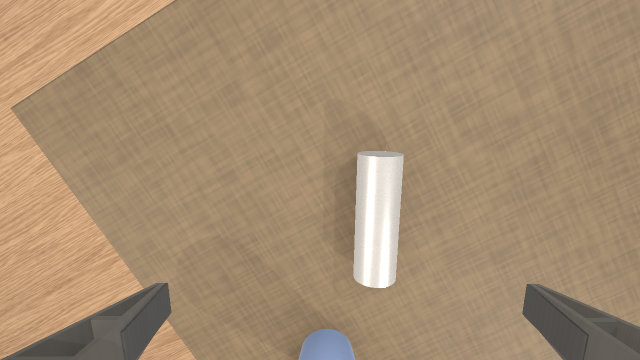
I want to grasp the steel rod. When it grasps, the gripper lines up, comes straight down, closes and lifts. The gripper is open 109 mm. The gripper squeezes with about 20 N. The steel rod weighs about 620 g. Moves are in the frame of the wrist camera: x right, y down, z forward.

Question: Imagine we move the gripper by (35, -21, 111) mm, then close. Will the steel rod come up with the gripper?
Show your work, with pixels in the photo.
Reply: Open fingertips: (302, 203) and (467, 203)
Their height above the table: 40 mm
Way in: clear.
Between the pads: nothing. They close 7 mm short of it.
Answer: No.
